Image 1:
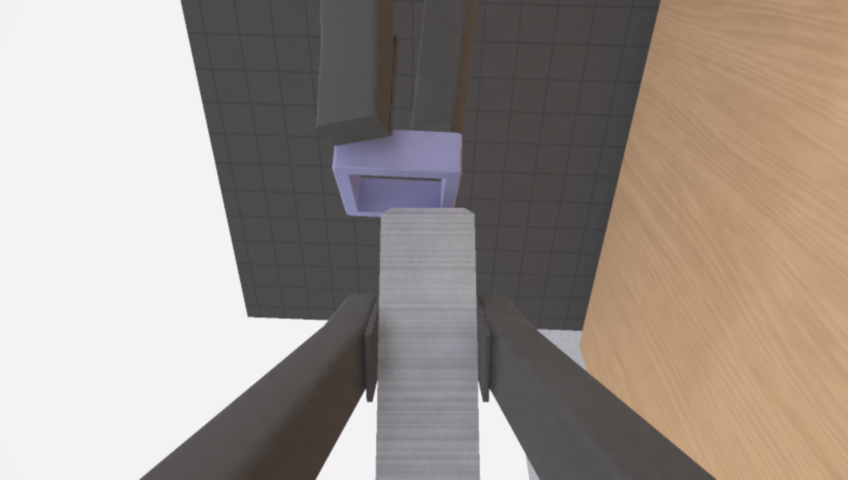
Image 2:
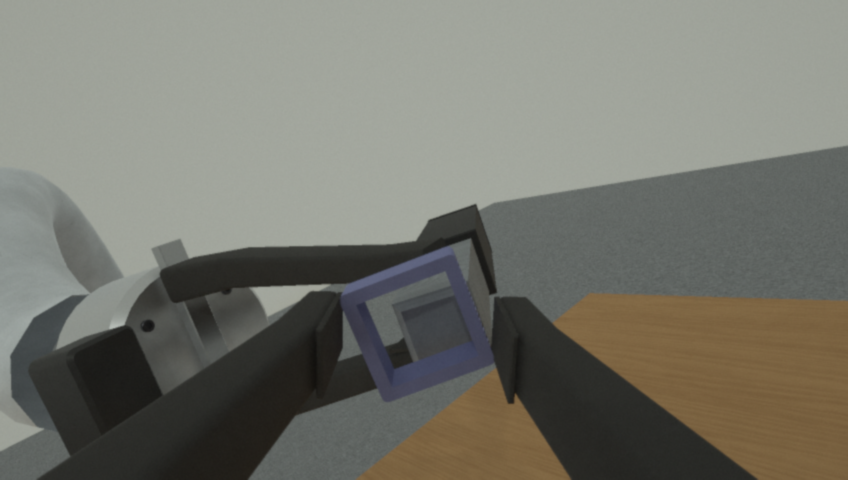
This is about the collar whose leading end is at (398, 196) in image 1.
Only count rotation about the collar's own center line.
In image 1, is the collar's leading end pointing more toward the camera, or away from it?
Toward

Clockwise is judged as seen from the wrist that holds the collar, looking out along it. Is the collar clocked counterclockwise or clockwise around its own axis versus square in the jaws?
Counterclockwise

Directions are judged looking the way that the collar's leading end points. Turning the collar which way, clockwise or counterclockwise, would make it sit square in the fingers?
Clockwise

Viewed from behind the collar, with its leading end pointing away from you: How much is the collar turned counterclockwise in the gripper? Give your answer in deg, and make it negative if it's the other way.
23
